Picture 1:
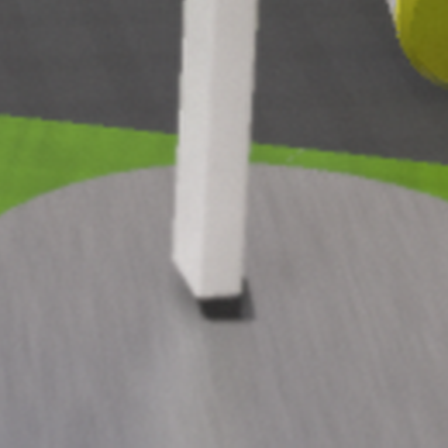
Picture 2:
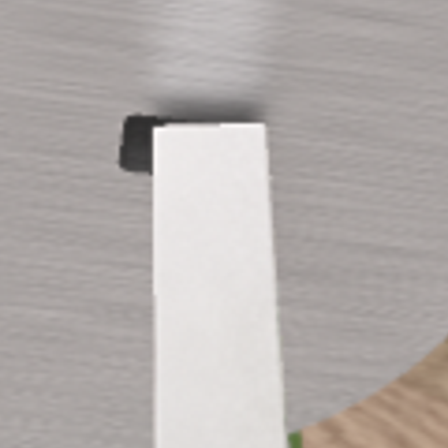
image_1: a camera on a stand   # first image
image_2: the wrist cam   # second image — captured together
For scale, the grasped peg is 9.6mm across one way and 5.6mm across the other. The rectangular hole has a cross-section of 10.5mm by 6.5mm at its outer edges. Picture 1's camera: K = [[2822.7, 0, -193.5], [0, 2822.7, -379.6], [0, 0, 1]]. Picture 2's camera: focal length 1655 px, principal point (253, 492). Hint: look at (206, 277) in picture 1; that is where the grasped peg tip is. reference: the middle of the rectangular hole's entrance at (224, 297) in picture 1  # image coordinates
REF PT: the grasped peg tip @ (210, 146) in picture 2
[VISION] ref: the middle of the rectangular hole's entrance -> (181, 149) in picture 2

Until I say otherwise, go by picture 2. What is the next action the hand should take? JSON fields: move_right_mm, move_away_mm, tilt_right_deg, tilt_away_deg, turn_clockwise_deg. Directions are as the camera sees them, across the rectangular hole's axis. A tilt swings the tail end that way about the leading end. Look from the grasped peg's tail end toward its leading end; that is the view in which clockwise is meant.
{"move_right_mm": -2.5, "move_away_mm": 1.5, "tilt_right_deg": -1, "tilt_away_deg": 0, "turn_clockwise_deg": 10}

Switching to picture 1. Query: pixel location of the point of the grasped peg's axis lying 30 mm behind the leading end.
(218, 46)

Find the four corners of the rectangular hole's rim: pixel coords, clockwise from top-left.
(190, 273), (245, 273), (258, 321), (202, 321)

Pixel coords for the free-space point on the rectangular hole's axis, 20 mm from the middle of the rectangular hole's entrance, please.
(232, 145)

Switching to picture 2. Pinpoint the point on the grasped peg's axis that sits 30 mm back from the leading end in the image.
(220, 417)

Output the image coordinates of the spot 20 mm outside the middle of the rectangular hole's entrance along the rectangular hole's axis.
(180, 319)

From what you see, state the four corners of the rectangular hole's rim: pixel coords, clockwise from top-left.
(125, 112), (247, 127), (235, 184), (116, 170)

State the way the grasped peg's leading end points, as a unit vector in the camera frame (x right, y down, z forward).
[-0.04, -0.80, 0.60]

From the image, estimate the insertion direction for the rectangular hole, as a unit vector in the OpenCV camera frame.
[-0.02, -0.80, 0.60]

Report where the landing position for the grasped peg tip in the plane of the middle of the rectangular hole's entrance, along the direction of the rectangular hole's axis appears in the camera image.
(210, 136)

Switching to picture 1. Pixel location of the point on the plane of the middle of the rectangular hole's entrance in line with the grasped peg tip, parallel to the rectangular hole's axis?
(206, 286)

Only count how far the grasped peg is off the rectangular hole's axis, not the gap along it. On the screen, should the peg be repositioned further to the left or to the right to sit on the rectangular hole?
It should be repositioned further to the right.

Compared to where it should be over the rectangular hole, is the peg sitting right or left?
left

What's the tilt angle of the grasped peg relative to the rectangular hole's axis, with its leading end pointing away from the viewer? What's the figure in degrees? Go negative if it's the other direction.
-1.1

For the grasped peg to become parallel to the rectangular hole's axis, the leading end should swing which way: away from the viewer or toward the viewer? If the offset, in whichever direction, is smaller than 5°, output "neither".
neither
